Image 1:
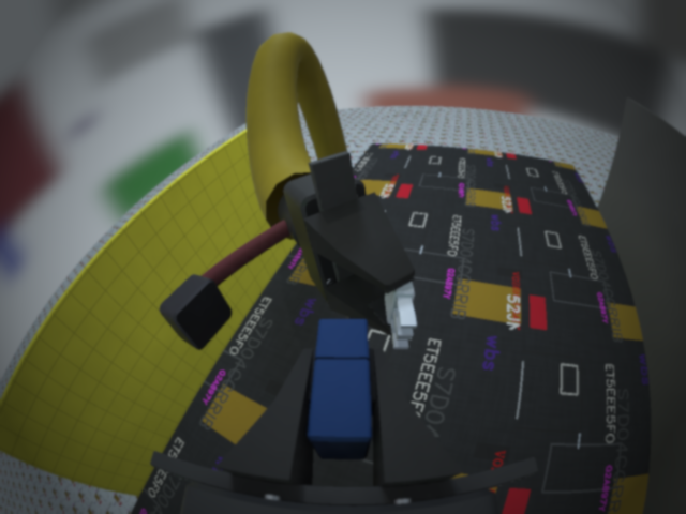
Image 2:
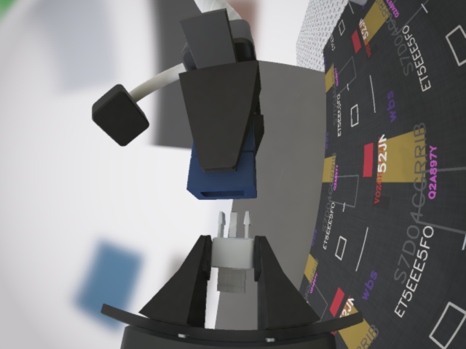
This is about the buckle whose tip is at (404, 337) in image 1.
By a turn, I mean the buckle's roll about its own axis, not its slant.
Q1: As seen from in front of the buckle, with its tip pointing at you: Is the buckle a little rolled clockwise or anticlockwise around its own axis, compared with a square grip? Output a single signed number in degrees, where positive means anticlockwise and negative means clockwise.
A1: -12
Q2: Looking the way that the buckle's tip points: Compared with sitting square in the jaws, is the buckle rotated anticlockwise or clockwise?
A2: Anticlockwise
